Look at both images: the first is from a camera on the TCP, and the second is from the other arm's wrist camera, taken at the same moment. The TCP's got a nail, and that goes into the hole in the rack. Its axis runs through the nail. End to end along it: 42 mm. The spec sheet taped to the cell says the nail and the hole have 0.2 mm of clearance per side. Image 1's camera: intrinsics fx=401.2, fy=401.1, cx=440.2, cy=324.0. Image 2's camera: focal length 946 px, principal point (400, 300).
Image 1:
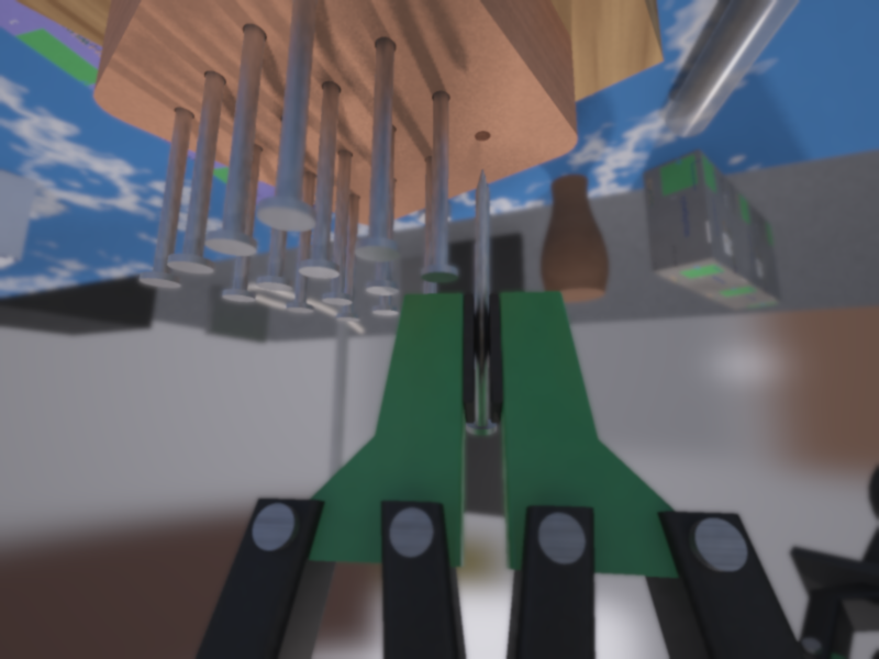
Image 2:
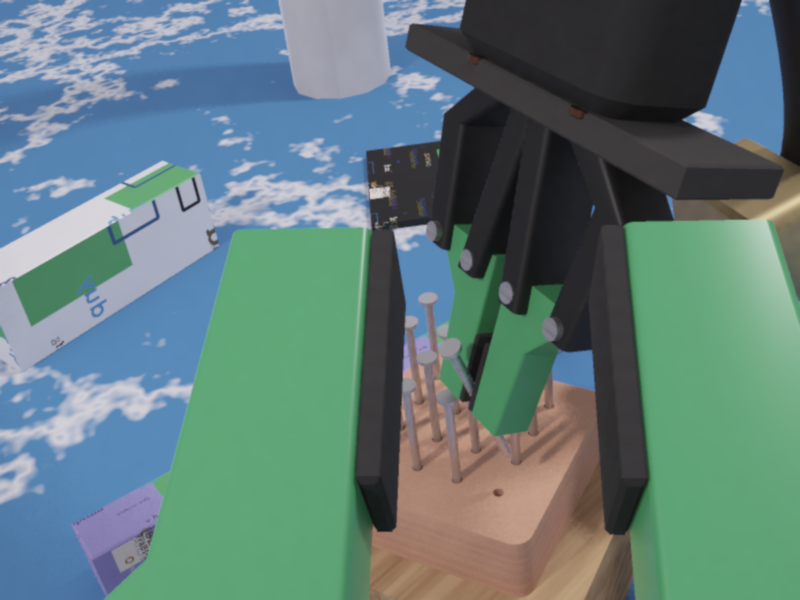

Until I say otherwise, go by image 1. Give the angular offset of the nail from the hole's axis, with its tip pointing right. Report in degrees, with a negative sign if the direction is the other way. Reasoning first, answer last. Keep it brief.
Tip at (482, 169)
30 mm back along its center line: (481, 359)
If it were straight, that would be at (485, 363)
The difference has a component of 3.9 px left
At about 6.58 px/mm, that's 3.9 / 6.58 = 0.6 mm
Its back end leans asin(0.6 / 30) = 1° that way, so its tip points right
Final answer: +1

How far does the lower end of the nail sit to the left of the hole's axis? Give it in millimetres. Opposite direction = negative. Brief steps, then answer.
Tip at (482, 169), hole at (482, 136)
Gap along the axis ≈ 8.8 mm
Pushed straight in, it lands at (481, 119)
Its miss has a component of 0.4 px left
Scale that way ≈ 6.14 px/mm
Offset = 0.4 / 6.14 = 0.1 mm
Final answer: +0.1

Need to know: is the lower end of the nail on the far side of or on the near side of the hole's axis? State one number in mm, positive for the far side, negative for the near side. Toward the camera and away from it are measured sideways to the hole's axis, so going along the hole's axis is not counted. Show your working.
Image 1: tip at (482, 169), hole at (482, 136)
Image 2: tip at (510, 459), hole at (498, 492)
Let g be the gap along the axis, d the offset away from image 1's camera, and s the offset to the right in image 1
s ≈ -0.1 mm
In image 1 it looks 4.7 mm out along the axis: 0.81 g + 0.58 d = 4.7
In image 2 it looks 3.6 mm across the axis (right is positive): -0.86 d + 0.5 s = 3.6
Solving: g = 8.8 mm, d = -4.2 mm
Final answer: -4.2

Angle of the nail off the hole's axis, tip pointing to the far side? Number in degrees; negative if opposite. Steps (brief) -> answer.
If it were straight, the nail would be seen about 58° from end-on
It's seen about 76° from end-on
Its back end leans 76 - 58 = 18° to the far side, so its tip points to the near side
Final answer: -18
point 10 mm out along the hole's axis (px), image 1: (483, 190)
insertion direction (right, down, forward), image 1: [0.01, -0.98, 0.18]
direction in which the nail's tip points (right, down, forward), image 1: [-0.01, -0.99, -0.12]
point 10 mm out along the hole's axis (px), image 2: (496, 463)
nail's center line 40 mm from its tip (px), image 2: (452, 353)
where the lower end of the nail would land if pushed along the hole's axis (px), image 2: (512, 485)
